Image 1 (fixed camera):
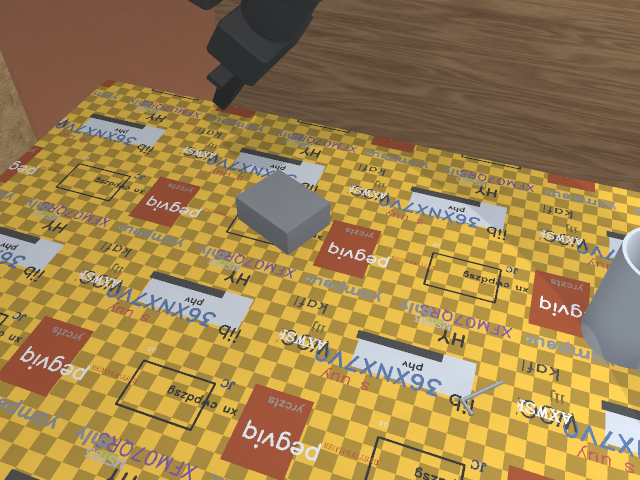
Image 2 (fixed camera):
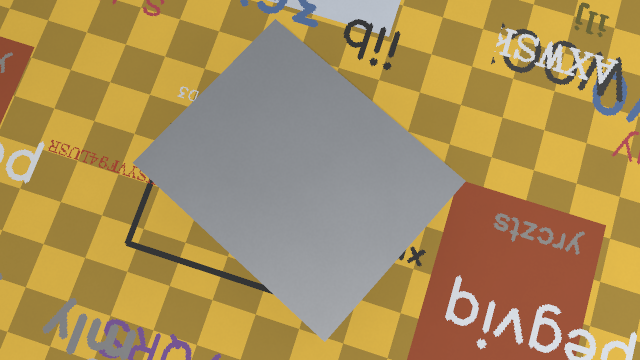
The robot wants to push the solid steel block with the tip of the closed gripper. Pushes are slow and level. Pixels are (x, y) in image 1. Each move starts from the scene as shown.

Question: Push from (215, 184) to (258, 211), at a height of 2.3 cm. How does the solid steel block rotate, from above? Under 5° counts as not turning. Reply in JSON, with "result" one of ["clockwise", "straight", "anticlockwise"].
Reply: {"result": "anticlockwise"}

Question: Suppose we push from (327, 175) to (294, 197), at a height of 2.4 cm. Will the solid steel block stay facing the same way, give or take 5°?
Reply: Yes.

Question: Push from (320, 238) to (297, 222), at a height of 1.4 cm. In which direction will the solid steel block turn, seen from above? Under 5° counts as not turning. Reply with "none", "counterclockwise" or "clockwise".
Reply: none
